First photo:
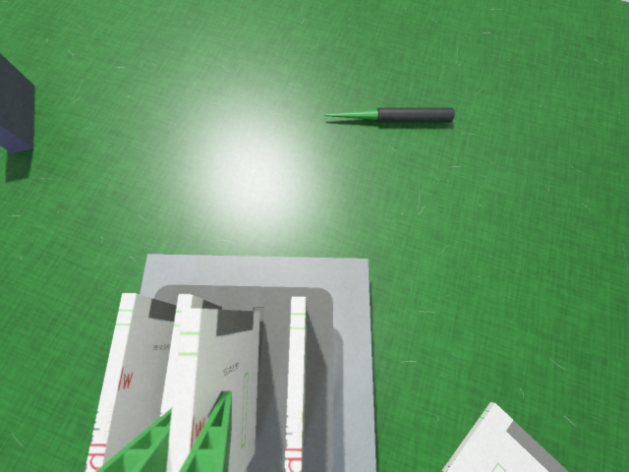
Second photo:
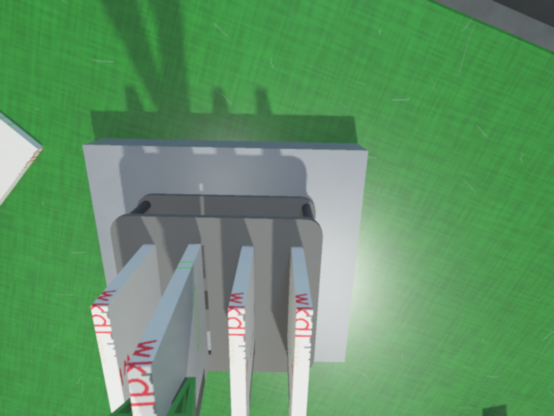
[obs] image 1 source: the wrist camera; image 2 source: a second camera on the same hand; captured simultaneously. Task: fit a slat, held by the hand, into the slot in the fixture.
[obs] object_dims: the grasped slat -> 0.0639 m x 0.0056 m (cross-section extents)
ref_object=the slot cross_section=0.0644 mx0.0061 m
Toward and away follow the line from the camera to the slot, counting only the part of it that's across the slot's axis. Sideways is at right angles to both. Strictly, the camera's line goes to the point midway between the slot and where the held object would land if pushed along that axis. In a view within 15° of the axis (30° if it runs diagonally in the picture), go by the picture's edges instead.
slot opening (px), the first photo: [254, 371]
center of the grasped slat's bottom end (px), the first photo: [251, 378]
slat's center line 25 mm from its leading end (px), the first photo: [237, 389]
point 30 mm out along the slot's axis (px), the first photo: [243, 377]
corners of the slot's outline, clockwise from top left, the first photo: [253, 307], [264, 307], [255, 445], [242, 445]
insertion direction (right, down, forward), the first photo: [0.00, 0.34, 0.94]
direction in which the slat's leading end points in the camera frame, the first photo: [0.07, 0.26, 0.96]
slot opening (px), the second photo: [202, 303]
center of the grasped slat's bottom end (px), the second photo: [199, 306]
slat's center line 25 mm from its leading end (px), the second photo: [190, 339]
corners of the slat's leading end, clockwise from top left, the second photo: [188, 244], [201, 243], [209, 362], [197, 362]
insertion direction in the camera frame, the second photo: [0.00, -0.34, 0.94]
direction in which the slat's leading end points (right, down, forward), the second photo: [-0.07, -0.26, 0.96]
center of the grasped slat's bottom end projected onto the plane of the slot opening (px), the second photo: [202, 299]
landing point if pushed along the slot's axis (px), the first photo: [253, 377]

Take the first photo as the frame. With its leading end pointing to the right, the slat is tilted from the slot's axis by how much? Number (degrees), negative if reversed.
4

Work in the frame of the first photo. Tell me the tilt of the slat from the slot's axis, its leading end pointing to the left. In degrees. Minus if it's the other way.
-4

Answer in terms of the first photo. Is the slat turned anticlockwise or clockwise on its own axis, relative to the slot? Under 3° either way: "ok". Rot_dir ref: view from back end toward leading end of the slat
ok

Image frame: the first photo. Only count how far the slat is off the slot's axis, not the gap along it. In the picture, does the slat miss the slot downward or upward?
It misses downward in the picture.

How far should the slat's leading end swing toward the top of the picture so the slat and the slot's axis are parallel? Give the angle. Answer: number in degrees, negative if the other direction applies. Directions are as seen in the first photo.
-5

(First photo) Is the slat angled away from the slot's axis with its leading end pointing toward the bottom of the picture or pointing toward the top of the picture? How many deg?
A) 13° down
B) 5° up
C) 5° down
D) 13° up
B

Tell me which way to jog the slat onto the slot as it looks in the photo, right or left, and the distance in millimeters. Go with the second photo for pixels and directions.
Right, 0.8 millimeters
